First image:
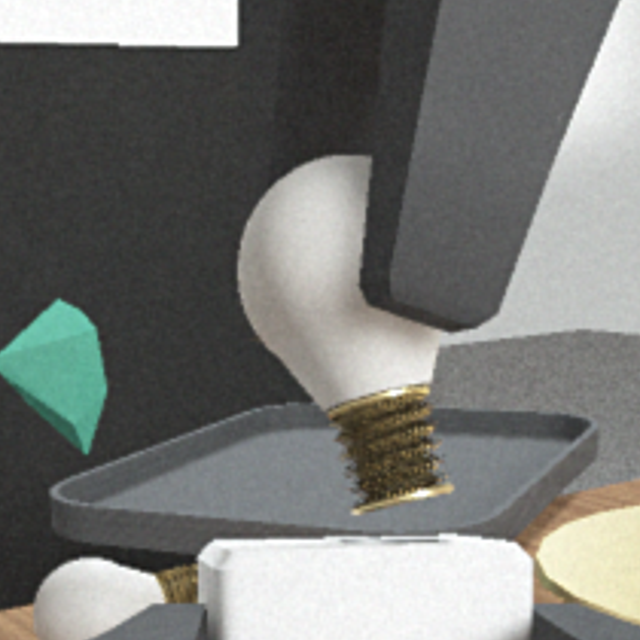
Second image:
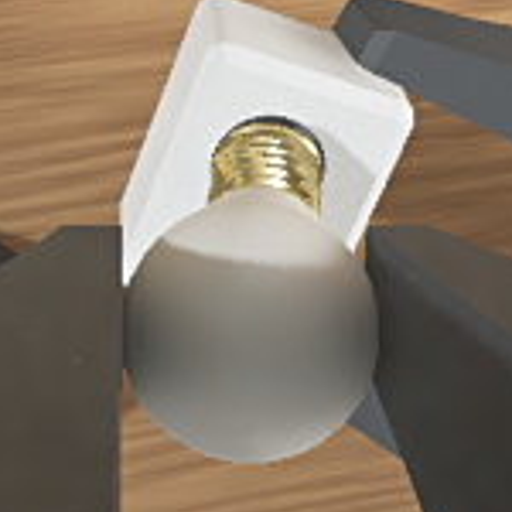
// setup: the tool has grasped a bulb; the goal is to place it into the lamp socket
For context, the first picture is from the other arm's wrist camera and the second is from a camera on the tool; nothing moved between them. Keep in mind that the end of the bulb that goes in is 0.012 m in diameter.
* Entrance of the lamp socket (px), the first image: x=390, y=540
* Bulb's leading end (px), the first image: x=402, y=503
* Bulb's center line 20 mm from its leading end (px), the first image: x=359, y=327
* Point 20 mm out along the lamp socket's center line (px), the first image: x=388, y=356
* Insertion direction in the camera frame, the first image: [0.02, 1.00, 0.09]
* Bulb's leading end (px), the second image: x=267, y=167
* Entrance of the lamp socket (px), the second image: x=267, y=168
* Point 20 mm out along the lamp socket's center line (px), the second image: x=287, y=255
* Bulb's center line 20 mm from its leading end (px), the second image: x=254, y=285
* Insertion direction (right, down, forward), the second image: [-0.04, -0.44, 0.90]
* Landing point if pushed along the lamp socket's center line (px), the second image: x=264, y=151
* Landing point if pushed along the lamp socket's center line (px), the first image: x=403, y=539
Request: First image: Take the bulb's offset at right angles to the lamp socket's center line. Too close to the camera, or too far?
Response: Too far.
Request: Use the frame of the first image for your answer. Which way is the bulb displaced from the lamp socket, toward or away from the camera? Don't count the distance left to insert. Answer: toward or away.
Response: away
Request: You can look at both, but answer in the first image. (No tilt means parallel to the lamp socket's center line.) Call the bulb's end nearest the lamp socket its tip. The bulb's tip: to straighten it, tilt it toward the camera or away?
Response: Away, by 2°.
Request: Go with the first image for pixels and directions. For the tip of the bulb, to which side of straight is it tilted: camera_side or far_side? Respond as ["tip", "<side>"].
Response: ["tip", "camera_side"]
